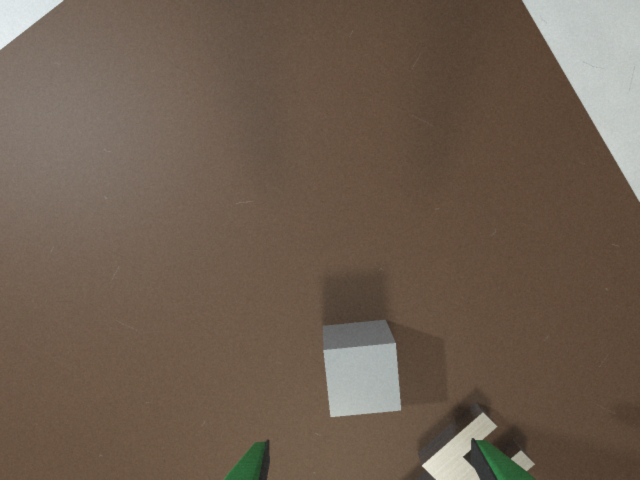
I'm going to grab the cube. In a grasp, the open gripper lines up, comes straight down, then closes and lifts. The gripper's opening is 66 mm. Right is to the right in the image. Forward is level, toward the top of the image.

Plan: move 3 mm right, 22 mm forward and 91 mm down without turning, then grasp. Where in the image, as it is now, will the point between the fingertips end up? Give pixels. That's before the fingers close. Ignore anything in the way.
(357, 305)

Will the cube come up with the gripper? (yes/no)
no
